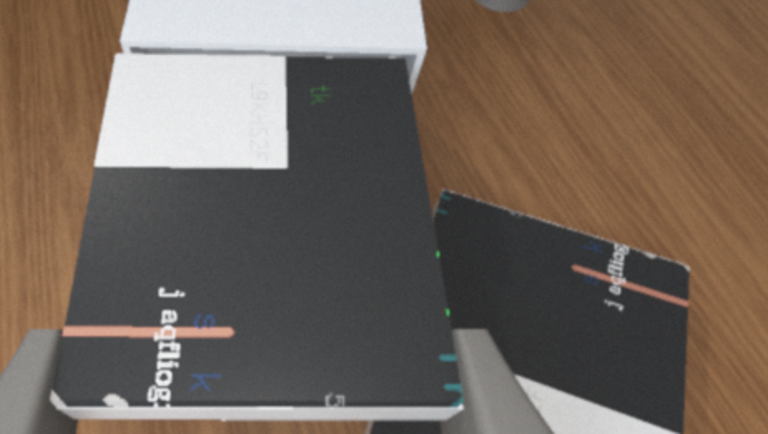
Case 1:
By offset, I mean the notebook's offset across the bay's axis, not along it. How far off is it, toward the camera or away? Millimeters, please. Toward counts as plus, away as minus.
+3.0 mm
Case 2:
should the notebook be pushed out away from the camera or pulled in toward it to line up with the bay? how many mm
pushed out away from the camera, 3.0 mm
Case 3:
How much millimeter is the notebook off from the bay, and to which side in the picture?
3.0 mm to the left
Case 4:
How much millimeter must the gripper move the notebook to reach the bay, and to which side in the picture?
3.0 mm to the right
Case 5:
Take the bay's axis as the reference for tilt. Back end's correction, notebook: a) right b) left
b
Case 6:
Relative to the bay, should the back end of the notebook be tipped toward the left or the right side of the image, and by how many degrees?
Toward the left side, 2 degrees
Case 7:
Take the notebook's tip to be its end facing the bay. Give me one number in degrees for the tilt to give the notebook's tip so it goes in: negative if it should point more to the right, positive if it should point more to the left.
-2°
